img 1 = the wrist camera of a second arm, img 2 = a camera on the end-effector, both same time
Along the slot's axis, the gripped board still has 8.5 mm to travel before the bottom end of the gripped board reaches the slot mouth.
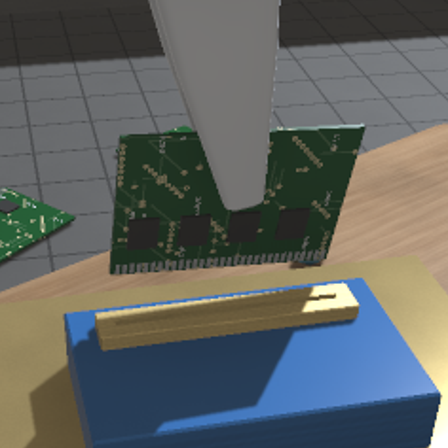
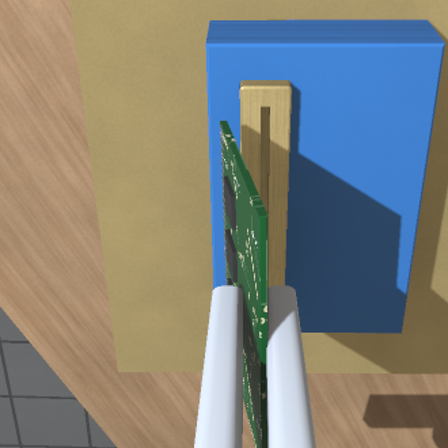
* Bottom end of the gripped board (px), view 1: (219, 265)
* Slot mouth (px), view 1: (227, 308)
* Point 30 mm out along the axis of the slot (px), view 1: (232, 215)
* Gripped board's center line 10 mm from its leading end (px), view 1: (224, 239)
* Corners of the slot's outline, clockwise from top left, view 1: (116, 320), (333, 293), (336, 298), (117, 325)
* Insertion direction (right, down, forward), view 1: [0.01, 0.78, 0.62]
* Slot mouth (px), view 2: (263, 217)
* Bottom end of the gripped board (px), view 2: (227, 236)
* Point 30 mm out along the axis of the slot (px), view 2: (266, 291)
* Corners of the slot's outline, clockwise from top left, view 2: (260, 108), (270, 108), (266, 309), (258, 309)
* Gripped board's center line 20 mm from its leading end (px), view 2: (241, 282)
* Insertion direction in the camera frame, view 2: [0.01, -0.50, 0.87]
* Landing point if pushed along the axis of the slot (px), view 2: (228, 218)
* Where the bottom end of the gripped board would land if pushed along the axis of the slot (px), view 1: (218, 290)

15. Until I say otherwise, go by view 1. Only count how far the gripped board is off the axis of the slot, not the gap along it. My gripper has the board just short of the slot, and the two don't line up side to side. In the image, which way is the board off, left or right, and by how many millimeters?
Left, 3 mm

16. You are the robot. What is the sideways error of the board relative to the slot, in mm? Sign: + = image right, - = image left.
-3 mm

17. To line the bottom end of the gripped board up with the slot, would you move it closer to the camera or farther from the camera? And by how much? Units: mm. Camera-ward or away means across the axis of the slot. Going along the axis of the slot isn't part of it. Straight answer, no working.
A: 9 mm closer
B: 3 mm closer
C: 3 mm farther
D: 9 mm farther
A

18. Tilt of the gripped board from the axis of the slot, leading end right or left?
Left

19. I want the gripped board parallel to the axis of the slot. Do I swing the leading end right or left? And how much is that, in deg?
6° right

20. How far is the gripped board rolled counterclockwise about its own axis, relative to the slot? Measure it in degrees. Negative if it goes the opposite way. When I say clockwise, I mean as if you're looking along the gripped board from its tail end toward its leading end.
1

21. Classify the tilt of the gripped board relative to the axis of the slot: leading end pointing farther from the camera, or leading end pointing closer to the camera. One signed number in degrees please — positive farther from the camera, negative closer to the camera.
10

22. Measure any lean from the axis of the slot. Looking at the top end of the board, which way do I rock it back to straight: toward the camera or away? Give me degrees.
Away from the camera, 10°

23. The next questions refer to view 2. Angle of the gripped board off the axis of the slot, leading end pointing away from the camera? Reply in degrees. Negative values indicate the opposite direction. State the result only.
4

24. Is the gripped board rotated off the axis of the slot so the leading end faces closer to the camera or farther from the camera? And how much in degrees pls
4° farther
